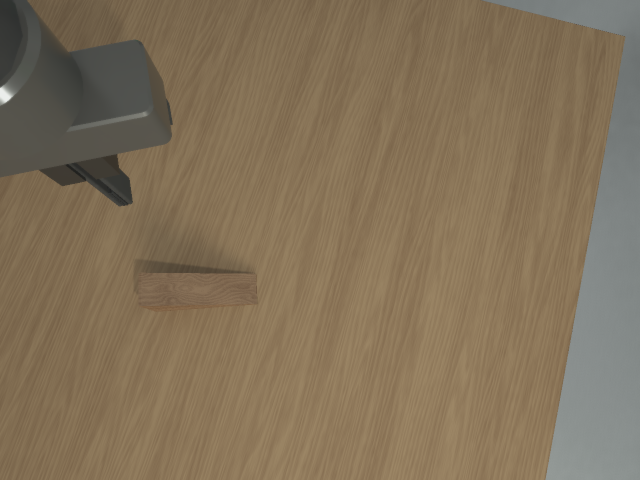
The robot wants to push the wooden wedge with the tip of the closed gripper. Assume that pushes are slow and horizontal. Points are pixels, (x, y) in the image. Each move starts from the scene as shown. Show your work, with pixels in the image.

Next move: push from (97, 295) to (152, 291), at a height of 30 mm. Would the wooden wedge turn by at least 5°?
Center of mass: (187, 291)
The line of the push goes through the center of mass.
That leaves almost no lever to turn it.
Answer: No

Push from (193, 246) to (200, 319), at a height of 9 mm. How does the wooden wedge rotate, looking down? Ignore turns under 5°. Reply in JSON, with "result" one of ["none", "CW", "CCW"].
Center of mass: (187, 291)
Looking along the push, its line passes 8 mm left of the center of mass.
Pushing on the left turns it clockwise.
Answer: {"result": "CW"}

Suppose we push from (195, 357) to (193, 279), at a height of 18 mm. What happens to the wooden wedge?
Center of mass: (187, 291)
Looking along the push, its line passes 6 mm right of the center of mass.
Pushing on the right turns it counterclockwise.
Answer: It slides, and turns counterclockwise by about 40° (seen from above).

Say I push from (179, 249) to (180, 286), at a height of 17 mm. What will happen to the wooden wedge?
Center of mass: (187, 291)
Looking along the push, its line passes 6 mm right of the center of mass.
Pushing on the right turns it counterclockwise.
Answer: It slides, and turns counterclockwise by about 15° (seen from above).

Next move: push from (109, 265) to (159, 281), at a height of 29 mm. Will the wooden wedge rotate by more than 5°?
Center of mass: (187, 291)
The line of the push goes through the center of mass.
That leaves almost no lever to turn it.
Answer: No
